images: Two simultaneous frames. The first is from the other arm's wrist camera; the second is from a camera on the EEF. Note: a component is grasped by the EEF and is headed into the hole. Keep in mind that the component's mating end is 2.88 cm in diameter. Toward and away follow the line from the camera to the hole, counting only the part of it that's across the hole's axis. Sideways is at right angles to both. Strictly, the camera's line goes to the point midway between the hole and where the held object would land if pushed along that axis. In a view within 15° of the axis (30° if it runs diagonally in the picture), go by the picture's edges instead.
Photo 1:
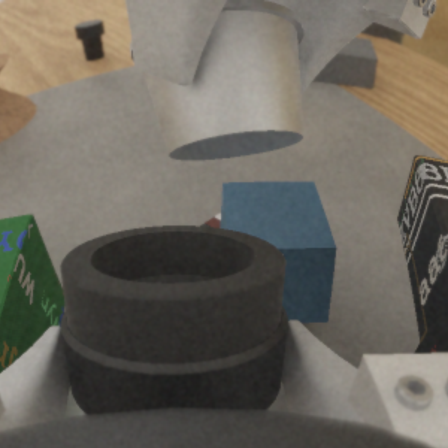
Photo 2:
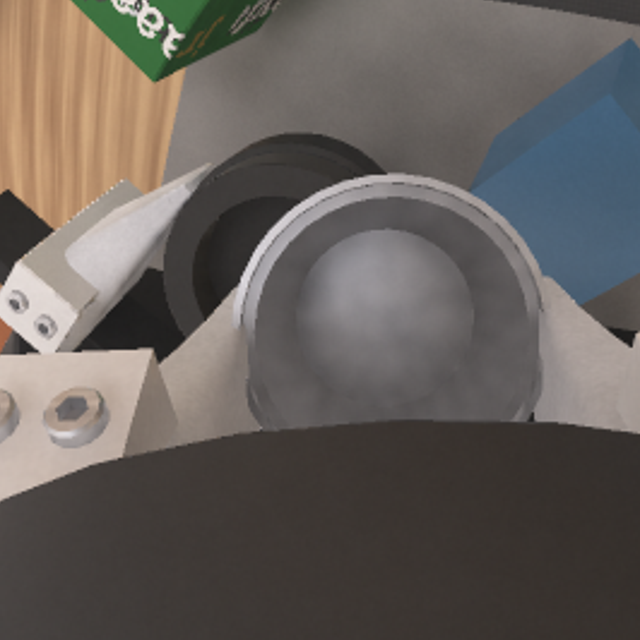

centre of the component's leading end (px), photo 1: (236, 146)
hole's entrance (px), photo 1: (172, 252)
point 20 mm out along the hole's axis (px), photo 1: (170, 149)
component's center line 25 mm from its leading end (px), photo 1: (217, 43)
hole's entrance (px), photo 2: (277, 282)
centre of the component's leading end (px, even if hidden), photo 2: (384, 318)
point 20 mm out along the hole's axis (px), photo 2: (253, 326)
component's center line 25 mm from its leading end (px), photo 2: (393, 336)
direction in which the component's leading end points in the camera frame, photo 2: [-0.09, -0.15, 0.99]
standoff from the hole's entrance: 19.4 mm
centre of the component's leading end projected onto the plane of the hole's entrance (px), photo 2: (390, 276)
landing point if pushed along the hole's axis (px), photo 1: (234, 231)
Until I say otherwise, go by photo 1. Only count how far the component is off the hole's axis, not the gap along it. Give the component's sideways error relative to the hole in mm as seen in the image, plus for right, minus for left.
+12.7 mm
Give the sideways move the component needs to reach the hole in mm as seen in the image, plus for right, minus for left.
-12.7 mm
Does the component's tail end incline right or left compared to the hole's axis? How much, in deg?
left, 9.1 degrees
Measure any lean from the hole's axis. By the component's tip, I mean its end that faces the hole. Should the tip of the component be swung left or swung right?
It should be swung left.
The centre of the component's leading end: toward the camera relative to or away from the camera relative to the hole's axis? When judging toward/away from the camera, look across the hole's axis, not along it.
away
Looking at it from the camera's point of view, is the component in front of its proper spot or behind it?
behind
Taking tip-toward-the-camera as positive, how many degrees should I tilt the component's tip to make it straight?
-15.7 degrees
